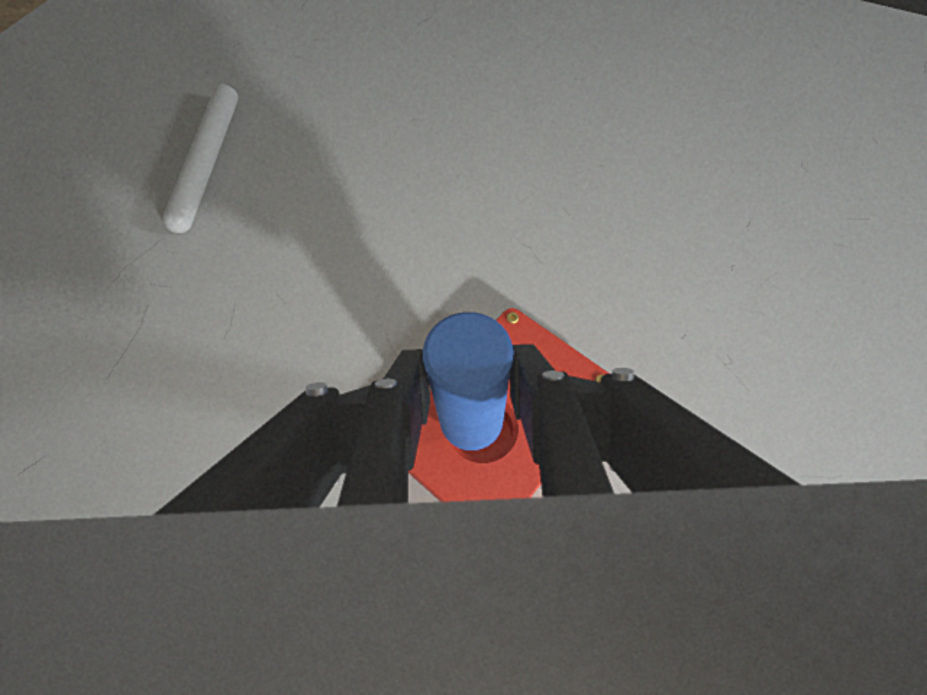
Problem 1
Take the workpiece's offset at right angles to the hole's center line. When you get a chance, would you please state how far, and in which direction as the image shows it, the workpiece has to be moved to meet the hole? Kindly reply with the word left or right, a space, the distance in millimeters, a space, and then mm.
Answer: right 4.4 mm
